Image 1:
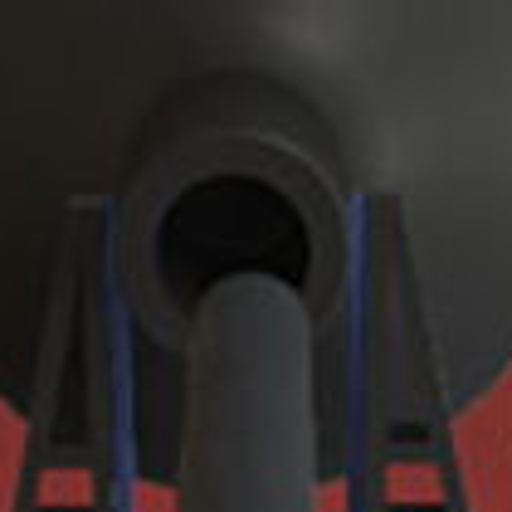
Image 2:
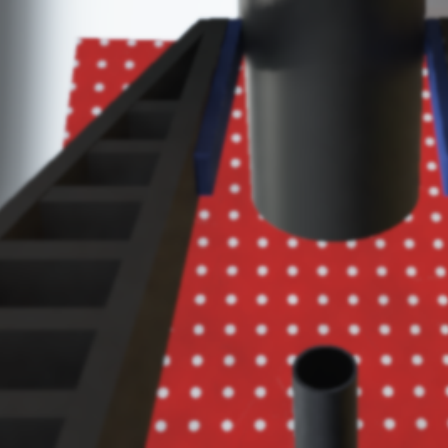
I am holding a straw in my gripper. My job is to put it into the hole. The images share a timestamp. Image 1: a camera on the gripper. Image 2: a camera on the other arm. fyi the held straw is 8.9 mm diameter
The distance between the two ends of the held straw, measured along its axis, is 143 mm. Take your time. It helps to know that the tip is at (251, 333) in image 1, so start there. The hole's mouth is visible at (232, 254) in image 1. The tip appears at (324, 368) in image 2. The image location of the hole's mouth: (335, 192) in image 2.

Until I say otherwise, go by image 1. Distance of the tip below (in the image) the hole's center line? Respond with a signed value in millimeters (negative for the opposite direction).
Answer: -0.2

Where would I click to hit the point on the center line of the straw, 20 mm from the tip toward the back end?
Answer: (249, 401)

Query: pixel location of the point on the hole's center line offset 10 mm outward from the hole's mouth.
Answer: (231, 281)

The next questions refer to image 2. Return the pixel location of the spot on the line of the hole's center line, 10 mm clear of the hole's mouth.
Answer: (336, 257)

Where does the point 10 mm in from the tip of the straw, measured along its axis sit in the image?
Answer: (325, 422)

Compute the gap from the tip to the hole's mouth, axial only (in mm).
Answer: 28.7

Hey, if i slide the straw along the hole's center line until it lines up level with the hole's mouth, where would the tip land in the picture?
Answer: (321, 191)

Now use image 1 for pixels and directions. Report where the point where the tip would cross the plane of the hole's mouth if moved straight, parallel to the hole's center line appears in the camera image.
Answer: (252, 251)
